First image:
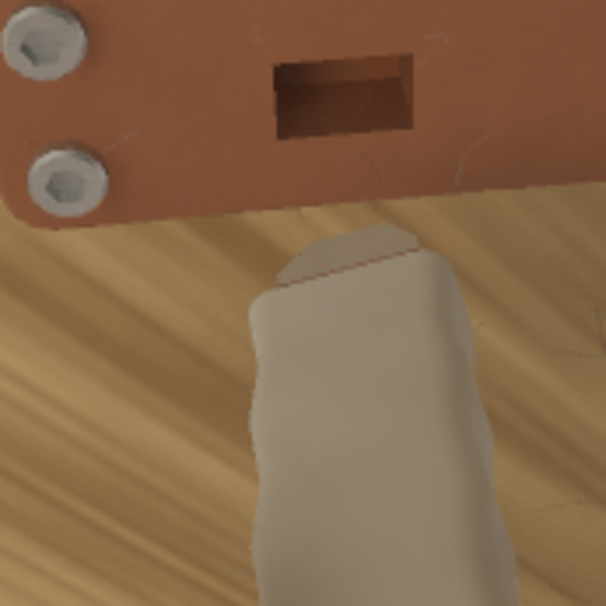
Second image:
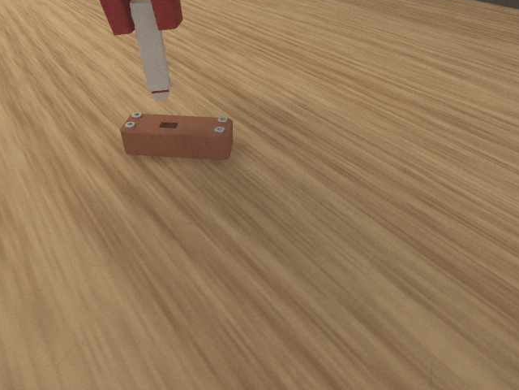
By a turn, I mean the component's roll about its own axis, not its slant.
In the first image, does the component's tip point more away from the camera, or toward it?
away

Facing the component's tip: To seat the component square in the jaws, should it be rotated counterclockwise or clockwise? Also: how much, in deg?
14.7° counterclockwise

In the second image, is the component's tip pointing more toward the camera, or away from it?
away
